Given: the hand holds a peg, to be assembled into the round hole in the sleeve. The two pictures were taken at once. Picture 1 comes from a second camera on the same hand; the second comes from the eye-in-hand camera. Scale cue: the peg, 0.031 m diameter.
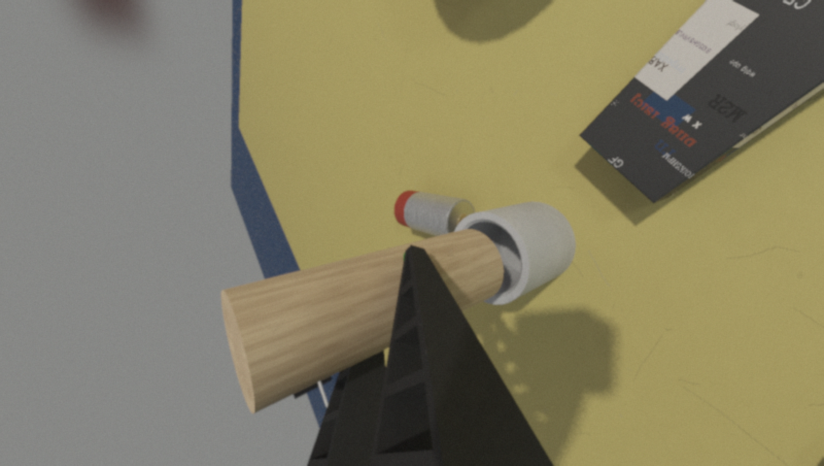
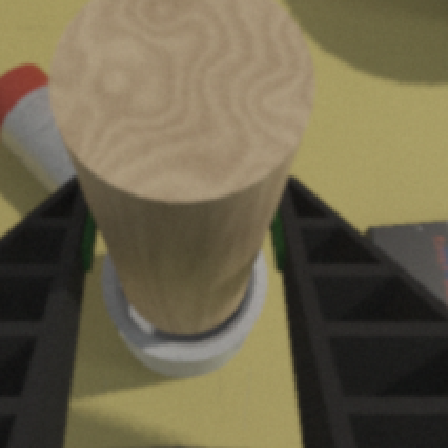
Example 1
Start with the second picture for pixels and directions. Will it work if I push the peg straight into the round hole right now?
Yes. It's lined up and straight, so guide it straight in.
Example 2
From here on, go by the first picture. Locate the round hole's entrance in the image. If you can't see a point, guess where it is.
[485, 258]
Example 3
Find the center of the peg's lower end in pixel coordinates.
[472, 264]
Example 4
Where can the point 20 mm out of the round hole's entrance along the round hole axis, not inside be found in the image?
[454, 269]
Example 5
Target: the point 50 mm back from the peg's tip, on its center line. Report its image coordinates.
[374, 300]
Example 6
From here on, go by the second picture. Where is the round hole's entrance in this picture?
[184, 275]
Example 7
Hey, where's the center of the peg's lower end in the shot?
[184, 268]
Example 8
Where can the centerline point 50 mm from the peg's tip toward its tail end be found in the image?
[183, 197]
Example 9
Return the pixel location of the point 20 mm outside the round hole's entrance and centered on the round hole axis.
[184, 255]
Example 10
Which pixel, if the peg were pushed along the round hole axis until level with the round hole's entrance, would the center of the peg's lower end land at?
[184, 277]
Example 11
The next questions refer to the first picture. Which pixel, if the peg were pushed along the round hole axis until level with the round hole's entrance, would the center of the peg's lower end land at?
[485, 259]
